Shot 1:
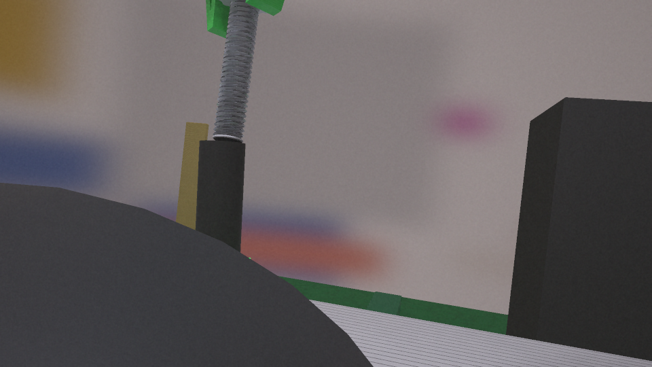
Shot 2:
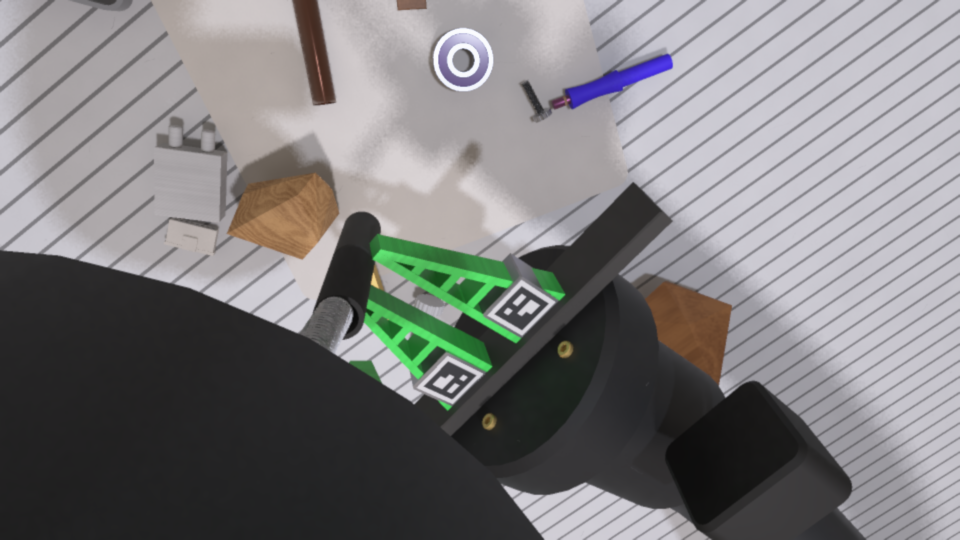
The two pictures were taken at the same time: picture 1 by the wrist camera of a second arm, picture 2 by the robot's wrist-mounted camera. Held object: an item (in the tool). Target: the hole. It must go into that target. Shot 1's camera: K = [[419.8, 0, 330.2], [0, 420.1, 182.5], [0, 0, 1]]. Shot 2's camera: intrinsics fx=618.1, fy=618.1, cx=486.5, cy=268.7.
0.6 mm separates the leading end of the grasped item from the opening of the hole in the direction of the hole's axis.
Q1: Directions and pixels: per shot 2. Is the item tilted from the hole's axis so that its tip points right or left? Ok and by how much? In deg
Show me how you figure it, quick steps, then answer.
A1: Tip at [335, 313]
10 mm back along its center line: [325, 330]
If it were straight, that would be at [329, 335]
The difference has a component of 5.0 px left
At about 4.98 px/mm, that's 5.0 / 4.98 = 1.0 mm
Its back end leans asin(1.0 / 10) = 6° that way, so its tip points right
Final answer: right, 6°

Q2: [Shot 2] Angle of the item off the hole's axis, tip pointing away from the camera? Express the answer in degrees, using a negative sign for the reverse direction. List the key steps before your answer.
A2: Tip at [335, 313]
10 mm back along its center line: [325, 330]
If it were straight, that would be at [329, 335]
The difference has a component of 4.0 px closer to the camera
At about 4.26 px/mm, that's 4.0 / 4.26 = 0.9 mm
Its back end leans asin(0.9 / 10) = 5° that way, so its tip points farther from the camera
Final answer: 5

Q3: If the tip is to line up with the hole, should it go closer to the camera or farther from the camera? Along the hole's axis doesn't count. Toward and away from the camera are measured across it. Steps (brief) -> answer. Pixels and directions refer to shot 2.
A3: Shot 2: tip at [335, 313], hole at [338, 317]
Shot 1: tip at [227, 140], hole at [222, 142]
Let g be the gap along the axis, d the offset away from shot 2's camera, and s the offset to the right in shot 2
s ≈ -0.9 mm
In shot 2 it looks -0.9 mm out along the axis: 0.48 g + 0.88 d + 0.01 s = -0.9
In shot 1 it looks 0.6 mm out along the axis: 1.0 g + 0.01 d + 0.07 s = 0.6
Solving: g = 0.7 mm, d = -1.4 mm
Final answer: farther
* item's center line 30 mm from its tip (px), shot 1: [241, 31]
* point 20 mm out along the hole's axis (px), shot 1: [226, 64]
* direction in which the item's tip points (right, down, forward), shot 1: [-0.10, 0.99, -0.12]
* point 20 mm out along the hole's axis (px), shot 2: [325, 366]
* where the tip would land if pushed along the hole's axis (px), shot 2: [335, 311]
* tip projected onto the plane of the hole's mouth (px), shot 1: [227, 143]

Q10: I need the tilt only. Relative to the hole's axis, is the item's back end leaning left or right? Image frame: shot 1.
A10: right

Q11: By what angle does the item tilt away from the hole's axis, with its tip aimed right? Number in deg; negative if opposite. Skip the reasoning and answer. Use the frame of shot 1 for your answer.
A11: -4
